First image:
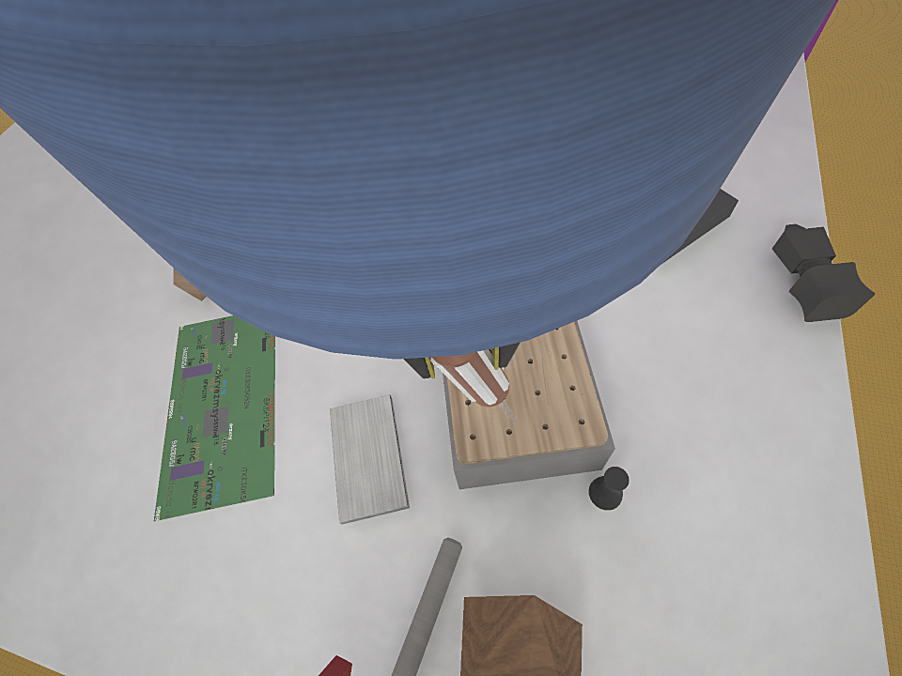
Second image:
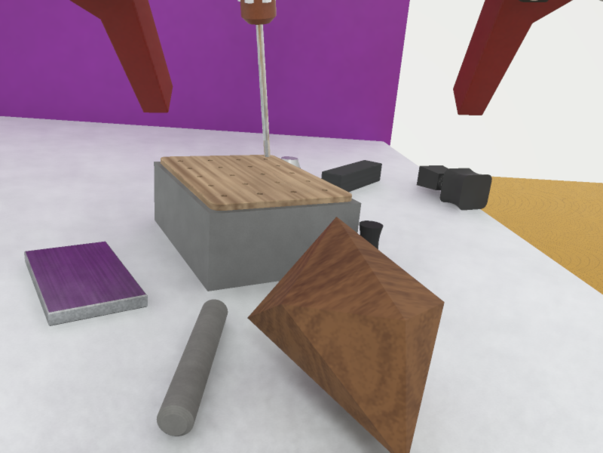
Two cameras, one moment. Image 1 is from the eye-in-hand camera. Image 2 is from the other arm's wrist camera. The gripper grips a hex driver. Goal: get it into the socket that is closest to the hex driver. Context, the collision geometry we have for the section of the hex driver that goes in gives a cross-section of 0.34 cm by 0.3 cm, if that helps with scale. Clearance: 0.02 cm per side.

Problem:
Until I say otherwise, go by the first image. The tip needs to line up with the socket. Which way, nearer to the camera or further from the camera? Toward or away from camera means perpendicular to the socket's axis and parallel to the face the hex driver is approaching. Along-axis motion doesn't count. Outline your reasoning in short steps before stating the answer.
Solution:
The first image: tip at (514, 419), socket at (509, 431)
The second image: tip at (267, 156), socket at (259, 193)
Let g be the gap along the axis, d the offset away from the first image's camera, and s the offset to the right in the first image
s ≈ 2.8 mm
In the first image it looks 6.6 mm out along the axis: 0.35 g + 0.94 d - 0.01 s = 6.6
In the second image it looks 20.9 mm out along the axis: 0.96 g + 0.26 d + 0.05 s = 20.9
Solving: g = 21.9 mm, d = -1.1 mm
Answer: further
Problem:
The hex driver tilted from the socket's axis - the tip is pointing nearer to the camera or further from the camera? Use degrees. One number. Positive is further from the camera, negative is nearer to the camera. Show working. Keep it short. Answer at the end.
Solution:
Tip at (514, 419)
50 mm back along its center line: (498, 399)
If it were straight, that would be at (517, 379)
The difference has a component of 19.5 px nearer to the camera
At about 1.99 px/mm, that's 19.5 / 1.99 = 9.8 mm
Its tail end leans asin(9.8 / 50) = 11° that way, so its tip points further from the camera
Answer: 11
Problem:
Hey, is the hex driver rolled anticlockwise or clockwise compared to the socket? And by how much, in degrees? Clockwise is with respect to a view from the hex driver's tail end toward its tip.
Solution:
Hard to tell from this view: probably between 32 degrees clockwise and 10 degrees anticlockwise. A closer look or another angle would help.
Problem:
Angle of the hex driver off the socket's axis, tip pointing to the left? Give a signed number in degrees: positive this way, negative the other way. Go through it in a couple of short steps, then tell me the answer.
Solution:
Tip at (514, 419)
50 mm back along its center line: (498, 399)
If it were straight, that would be at (517, 379)
The difference has a component of 17.2 px to the left
At about 2.2 px/mm, that's 17.2 / 2.2 = 7.8 mm
Its tail end leans asin(7.8 / 50) = 9° that way, so its tip points to the right
Answer: -9
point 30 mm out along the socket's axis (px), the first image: (509, 412)
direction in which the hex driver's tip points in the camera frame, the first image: [0.26, 0.34, 0.90]
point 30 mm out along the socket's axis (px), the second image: (262, 141)
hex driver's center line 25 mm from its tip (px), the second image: (264, 112)
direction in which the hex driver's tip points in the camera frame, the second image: [0.02, 0.85, 0.53]
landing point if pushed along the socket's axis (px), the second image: (265, 194)
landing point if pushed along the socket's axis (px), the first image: (513, 433)
